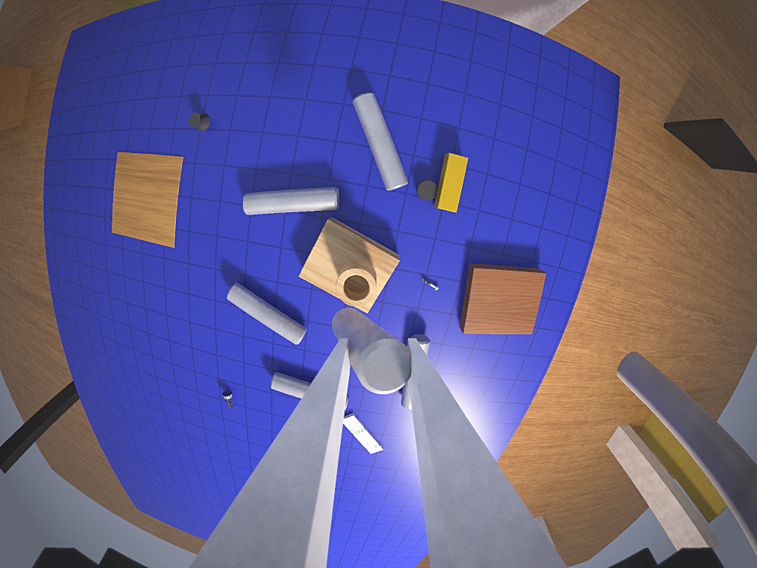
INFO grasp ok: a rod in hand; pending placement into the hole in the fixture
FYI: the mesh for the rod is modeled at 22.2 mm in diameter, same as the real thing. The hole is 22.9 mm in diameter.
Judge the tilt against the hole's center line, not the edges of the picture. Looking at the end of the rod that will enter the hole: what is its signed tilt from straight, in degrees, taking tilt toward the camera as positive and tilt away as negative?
-18°
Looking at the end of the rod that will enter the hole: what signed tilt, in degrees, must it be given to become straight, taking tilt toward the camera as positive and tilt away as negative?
18°
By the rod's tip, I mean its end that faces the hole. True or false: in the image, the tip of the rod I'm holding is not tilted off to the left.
False
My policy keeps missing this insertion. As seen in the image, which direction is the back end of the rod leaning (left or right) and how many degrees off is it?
Right, 11 degrees
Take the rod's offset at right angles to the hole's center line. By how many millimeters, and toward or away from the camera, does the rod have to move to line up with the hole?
1.4 mm toward the camera.
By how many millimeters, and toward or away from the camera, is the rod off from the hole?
1.4 mm away from the camera.
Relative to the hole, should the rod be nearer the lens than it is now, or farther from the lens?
Nearer
